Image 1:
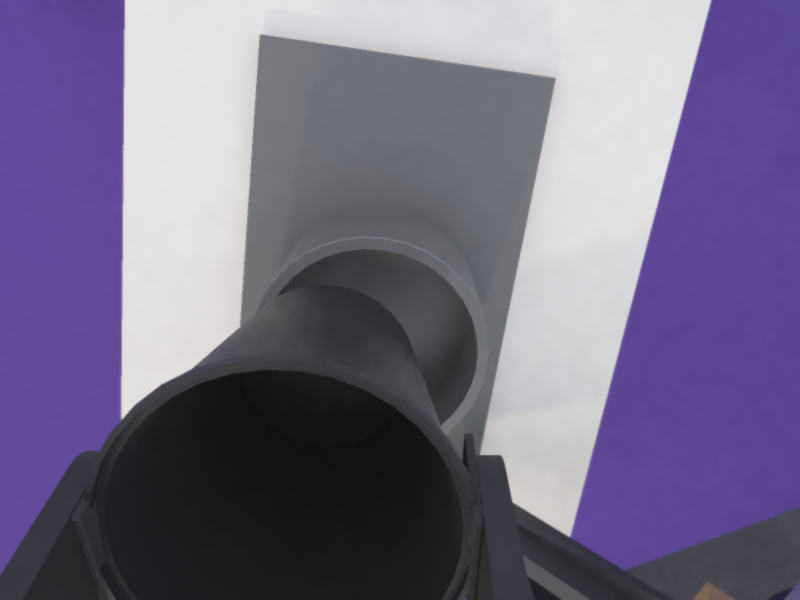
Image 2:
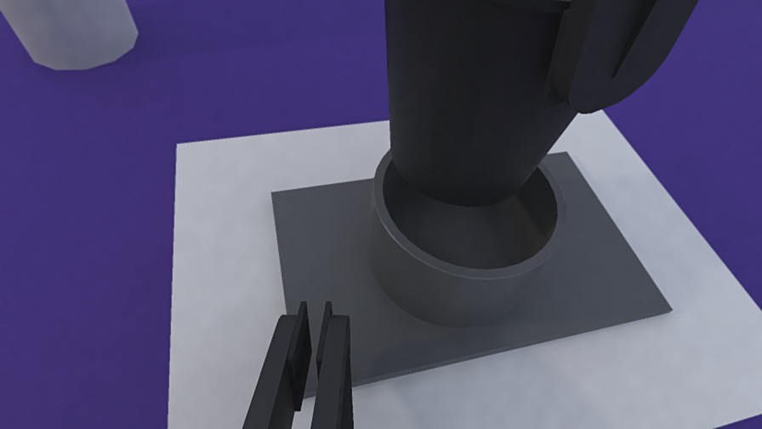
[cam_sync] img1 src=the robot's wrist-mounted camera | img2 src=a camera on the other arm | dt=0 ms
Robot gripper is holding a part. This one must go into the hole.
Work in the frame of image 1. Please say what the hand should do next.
Move the part 9.9 mm to the right. Then guide it straight in.

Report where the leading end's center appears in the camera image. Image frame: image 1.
[326, 369]

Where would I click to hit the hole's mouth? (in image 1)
[369, 354]

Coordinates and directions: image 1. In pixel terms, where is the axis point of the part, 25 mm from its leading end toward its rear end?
[313, 418]

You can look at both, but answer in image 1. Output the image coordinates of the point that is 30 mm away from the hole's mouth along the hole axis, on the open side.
[361, 408]

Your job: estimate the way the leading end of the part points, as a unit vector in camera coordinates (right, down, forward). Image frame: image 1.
[0.00, -0.32, 0.95]

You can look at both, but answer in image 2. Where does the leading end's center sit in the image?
[459, 151]

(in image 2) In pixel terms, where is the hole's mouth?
[470, 192]

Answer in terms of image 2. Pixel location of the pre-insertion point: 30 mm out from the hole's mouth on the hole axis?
[496, 120]

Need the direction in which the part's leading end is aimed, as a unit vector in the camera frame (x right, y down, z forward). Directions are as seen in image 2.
[-0.08, 0.58, 0.81]

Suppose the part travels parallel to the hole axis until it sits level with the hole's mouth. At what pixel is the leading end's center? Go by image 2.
[454, 170]

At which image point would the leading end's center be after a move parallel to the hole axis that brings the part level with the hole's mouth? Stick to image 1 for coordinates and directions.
[330, 355]
